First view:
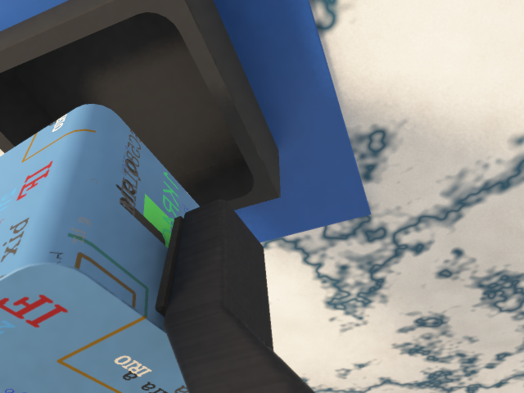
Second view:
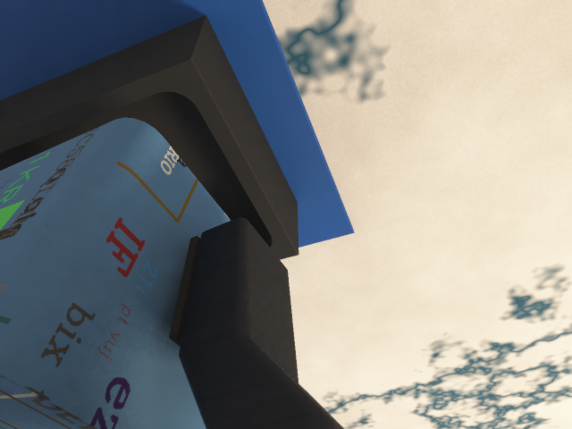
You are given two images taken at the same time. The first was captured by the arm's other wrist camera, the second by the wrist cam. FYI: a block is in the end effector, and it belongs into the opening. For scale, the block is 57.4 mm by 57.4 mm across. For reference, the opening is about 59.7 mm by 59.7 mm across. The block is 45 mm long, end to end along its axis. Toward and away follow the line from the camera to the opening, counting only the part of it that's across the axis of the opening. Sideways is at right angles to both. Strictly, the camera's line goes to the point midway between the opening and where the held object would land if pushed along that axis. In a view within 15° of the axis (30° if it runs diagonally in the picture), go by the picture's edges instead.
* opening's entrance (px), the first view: (125, 145)
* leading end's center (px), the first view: (88, 238)
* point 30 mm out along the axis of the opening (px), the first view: (93, 219)
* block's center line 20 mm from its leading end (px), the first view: (75, 301)
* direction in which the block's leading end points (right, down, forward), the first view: [-0.17, -0.62, 0.77]
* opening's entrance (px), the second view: (143, 208)
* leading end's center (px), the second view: (131, 249)
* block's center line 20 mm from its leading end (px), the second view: (91, 325)
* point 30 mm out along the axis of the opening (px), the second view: (115, 292)
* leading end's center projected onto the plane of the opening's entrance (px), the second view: (155, 179)
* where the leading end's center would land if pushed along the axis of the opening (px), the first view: (115, 174)
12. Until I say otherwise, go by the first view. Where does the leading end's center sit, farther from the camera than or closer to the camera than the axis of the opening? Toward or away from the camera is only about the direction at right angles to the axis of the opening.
farther
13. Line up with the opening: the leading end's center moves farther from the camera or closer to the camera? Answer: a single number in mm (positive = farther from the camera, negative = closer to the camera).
-12.0
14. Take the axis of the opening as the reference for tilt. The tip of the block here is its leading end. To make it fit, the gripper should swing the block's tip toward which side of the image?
Right
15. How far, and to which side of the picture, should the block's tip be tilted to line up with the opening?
7° to the right
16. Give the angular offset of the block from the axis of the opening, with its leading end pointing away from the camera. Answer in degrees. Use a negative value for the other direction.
8
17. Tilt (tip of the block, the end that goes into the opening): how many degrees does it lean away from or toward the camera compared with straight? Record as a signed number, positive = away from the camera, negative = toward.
8°
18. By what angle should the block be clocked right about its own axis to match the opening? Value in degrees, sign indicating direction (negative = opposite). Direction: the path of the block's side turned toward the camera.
7
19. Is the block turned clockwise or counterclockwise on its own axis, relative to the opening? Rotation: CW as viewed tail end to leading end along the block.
counterclockwise
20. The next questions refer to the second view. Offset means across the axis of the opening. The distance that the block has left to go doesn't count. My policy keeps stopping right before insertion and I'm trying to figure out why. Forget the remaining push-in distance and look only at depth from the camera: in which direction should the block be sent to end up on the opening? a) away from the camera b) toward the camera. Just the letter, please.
a
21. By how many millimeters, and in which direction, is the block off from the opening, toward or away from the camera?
12.0 mm toward the camera
